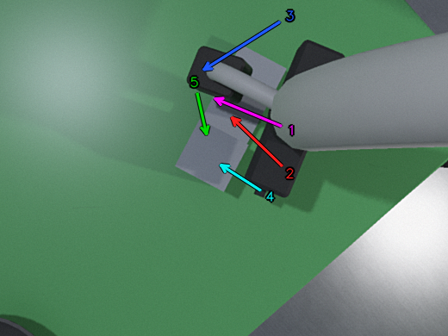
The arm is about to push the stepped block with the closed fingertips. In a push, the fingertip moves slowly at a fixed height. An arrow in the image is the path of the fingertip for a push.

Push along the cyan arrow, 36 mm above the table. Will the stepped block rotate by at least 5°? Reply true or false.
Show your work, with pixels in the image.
The push goes from (260, 190) to (221, 165).
In the image, it goes mostly left.
The center of mass is at (221, 136).
The push's line passes below the center of mass.
Pushing left, below the center of mass, turns it clockwise.
Answer: true
